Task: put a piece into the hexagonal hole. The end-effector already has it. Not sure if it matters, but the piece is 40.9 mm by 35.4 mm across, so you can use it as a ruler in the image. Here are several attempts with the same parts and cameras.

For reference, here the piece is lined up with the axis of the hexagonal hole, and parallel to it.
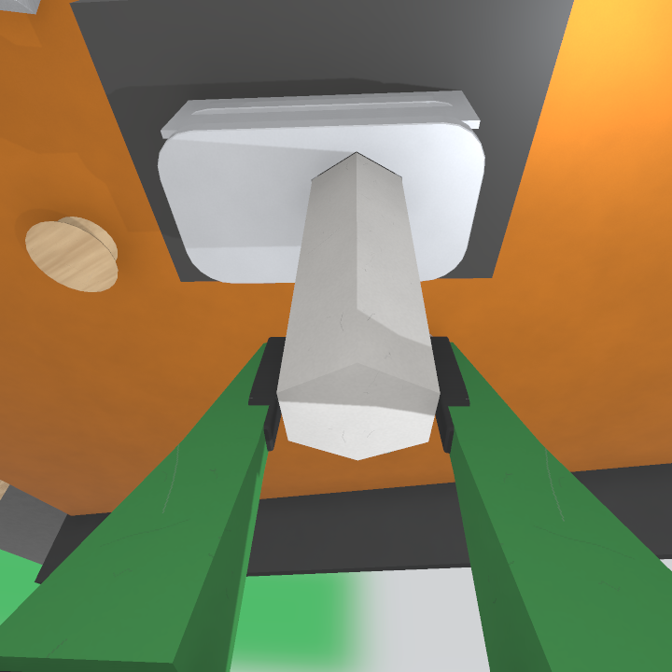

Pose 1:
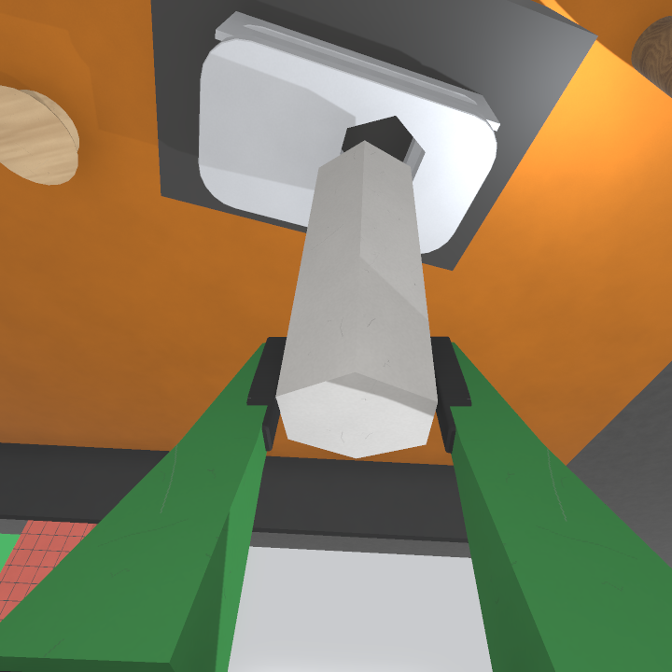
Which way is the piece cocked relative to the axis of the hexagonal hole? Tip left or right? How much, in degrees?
1.6° right
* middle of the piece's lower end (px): (364, 191)
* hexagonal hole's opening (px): (378, 163)

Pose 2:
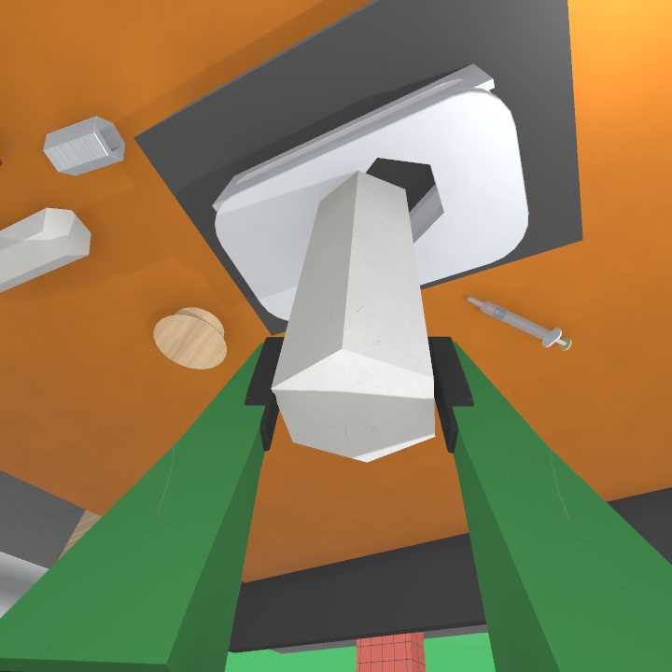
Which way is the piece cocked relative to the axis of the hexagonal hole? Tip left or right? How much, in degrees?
0.0°
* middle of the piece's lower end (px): (364, 218)
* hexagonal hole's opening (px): (394, 205)

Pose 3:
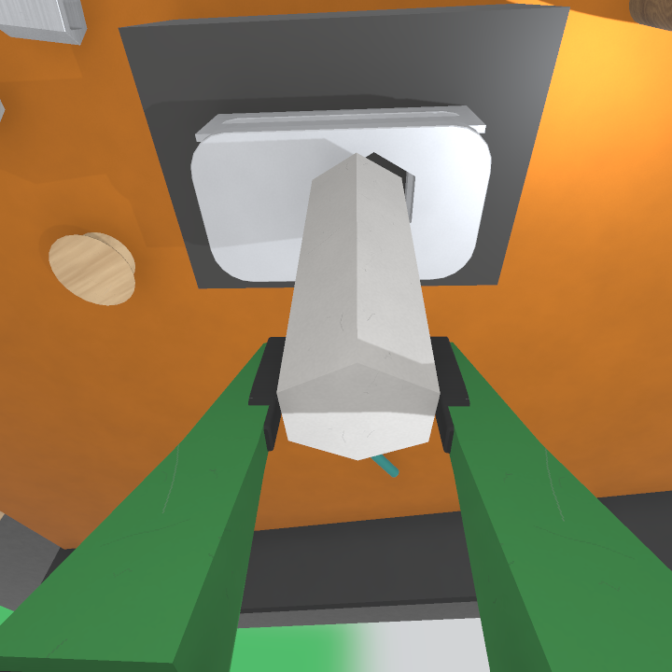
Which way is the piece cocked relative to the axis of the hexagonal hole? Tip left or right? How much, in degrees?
0.4° right
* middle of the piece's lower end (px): (356, 202)
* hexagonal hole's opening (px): (372, 201)
